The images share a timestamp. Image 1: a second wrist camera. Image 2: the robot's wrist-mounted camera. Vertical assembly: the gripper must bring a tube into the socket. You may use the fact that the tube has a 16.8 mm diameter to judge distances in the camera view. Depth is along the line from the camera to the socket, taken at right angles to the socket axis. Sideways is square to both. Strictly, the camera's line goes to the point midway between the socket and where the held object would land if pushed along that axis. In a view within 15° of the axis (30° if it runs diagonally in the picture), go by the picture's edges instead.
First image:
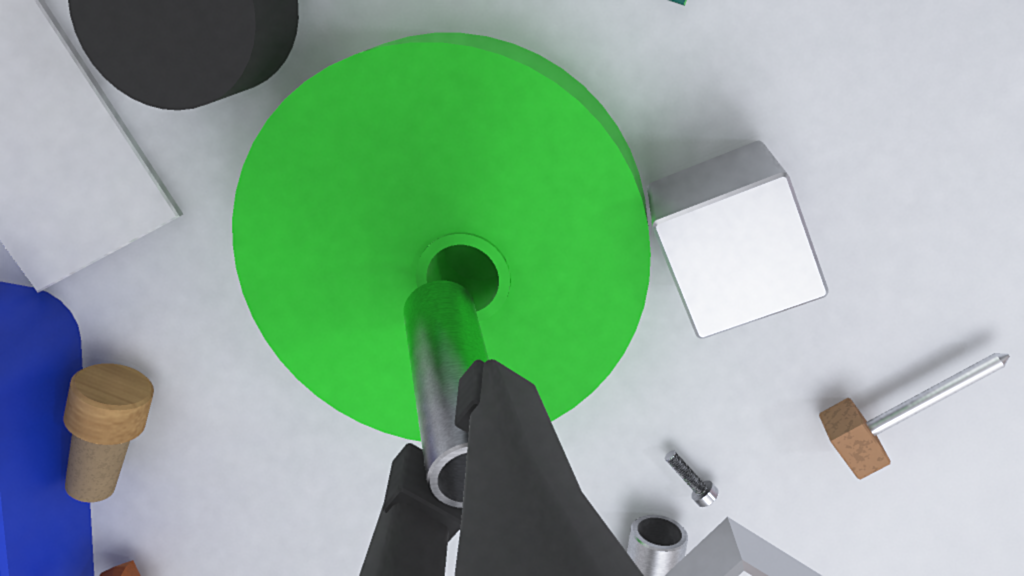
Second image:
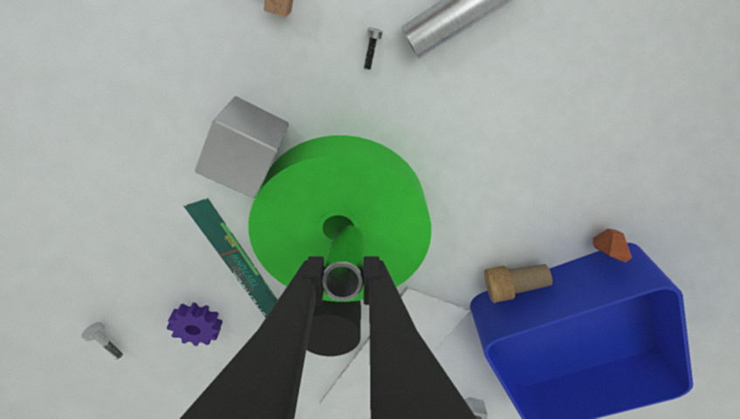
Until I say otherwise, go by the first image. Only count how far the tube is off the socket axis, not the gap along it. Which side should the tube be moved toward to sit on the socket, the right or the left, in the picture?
right
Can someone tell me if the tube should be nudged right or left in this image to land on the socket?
It should be nudged right.
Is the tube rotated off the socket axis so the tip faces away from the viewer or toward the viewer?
Toward
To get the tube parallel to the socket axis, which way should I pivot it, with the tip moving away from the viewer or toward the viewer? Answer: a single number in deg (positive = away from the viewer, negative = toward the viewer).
+3.7
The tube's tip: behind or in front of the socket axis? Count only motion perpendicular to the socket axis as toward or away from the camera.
Behind
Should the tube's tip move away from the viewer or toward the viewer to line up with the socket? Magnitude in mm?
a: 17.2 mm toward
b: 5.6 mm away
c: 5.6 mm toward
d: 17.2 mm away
c
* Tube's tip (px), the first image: [439, 310]
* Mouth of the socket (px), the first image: [462, 279]
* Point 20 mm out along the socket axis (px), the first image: [447, 311]
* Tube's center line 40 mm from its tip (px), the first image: [462, 424]
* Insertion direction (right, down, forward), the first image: [0.11, -0.36, 0.93]
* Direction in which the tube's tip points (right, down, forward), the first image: [-0.18, -0.54, 0.82]
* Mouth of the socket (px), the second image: [338, 228]
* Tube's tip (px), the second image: [348, 240]
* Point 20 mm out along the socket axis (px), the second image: [336, 251]
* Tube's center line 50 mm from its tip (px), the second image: [342, 277]
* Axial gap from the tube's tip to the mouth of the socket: 10.0 mm
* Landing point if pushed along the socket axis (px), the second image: [349, 229]
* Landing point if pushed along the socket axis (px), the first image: [446, 294]
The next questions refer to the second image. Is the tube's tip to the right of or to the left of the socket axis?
Right
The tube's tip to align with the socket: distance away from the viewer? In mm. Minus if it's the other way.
-0.2
